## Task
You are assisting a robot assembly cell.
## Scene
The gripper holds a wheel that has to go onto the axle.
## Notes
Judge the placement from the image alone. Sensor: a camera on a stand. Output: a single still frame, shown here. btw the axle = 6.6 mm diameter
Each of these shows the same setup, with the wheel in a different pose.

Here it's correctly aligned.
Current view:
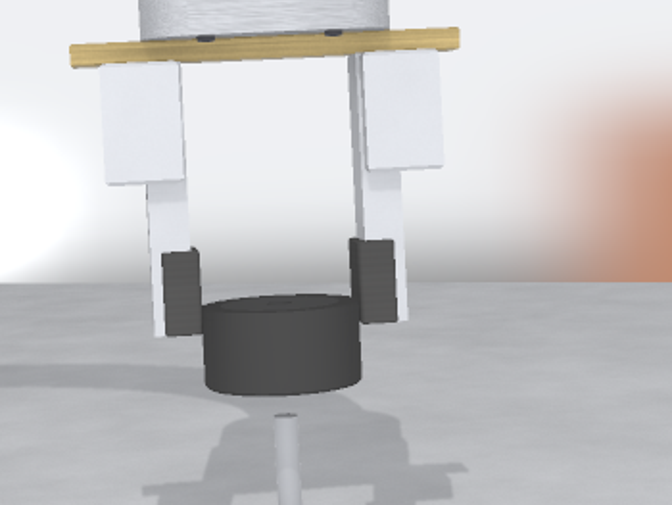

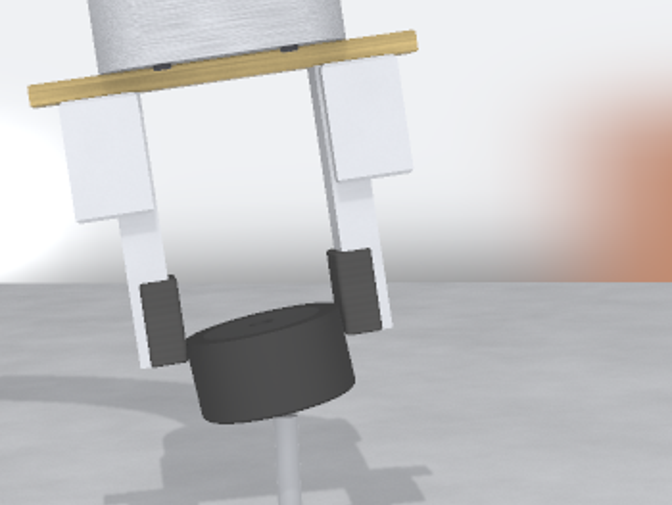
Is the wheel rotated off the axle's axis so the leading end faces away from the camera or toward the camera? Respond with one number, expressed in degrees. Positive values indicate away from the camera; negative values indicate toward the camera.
1.2

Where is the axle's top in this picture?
[285, 415]

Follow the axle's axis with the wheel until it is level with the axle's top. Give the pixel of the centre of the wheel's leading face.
[280, 416]

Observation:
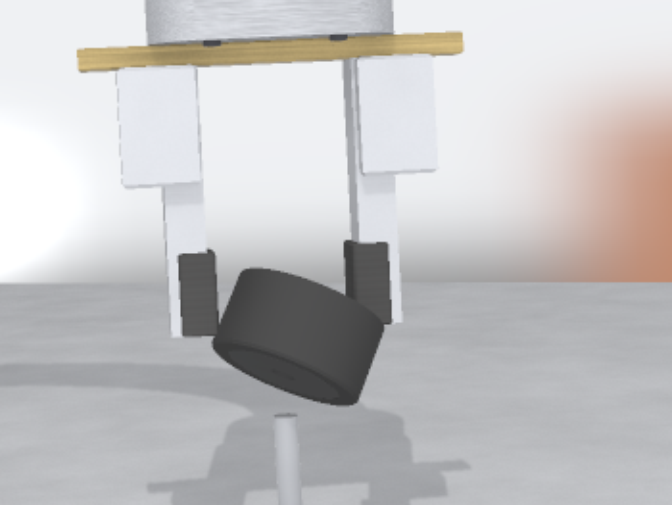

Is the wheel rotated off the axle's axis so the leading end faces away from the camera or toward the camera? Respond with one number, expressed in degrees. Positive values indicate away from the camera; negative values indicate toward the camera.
-22.1

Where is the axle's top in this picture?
[285, 415]

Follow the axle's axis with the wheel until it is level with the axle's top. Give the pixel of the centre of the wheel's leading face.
[285, 415]

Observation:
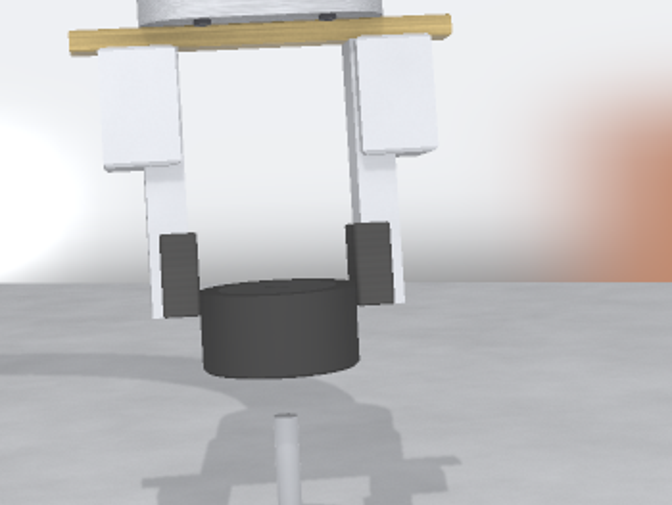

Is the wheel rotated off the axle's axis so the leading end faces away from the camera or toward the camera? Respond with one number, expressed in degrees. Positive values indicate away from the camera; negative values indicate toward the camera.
0.1

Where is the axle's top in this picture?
[285, 415]

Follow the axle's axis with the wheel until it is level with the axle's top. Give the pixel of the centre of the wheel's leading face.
[284, 414]

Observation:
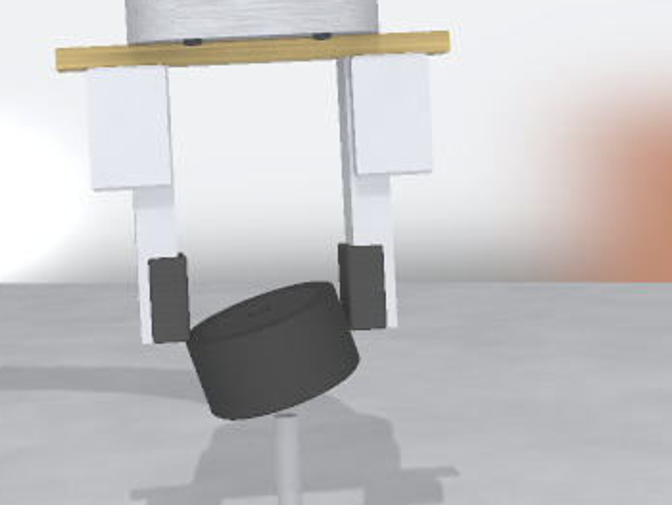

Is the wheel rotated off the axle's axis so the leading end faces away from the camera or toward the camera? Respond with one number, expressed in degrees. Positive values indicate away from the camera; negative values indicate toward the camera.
6.5

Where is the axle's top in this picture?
[285, 415]

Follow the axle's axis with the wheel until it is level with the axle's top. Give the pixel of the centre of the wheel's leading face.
[287, 417]

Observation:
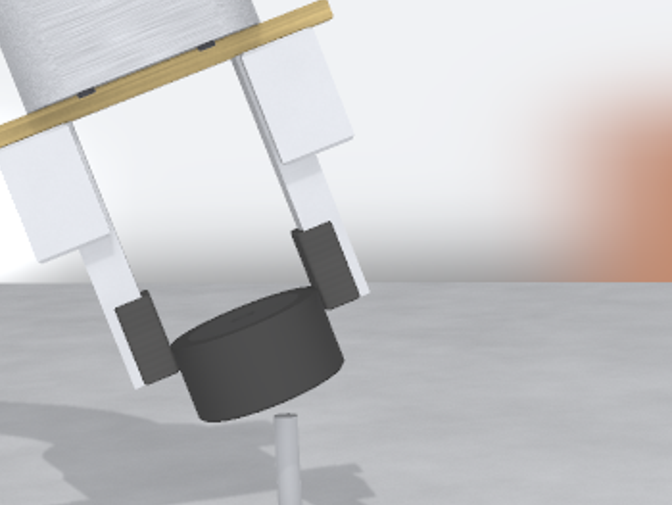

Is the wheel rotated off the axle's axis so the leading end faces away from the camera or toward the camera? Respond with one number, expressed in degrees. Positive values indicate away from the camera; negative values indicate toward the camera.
2.4

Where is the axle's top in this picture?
[285, 415]

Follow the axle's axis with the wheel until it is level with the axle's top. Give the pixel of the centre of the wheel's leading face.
[273, 414]

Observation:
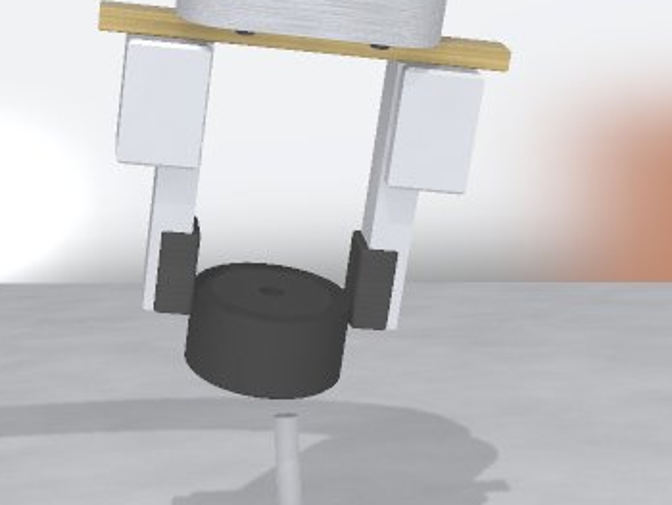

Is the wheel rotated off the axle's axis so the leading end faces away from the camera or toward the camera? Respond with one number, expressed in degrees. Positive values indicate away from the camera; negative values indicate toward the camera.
15.6

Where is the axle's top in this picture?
[285, 415]

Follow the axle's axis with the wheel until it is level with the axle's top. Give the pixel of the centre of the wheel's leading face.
[264, 415]
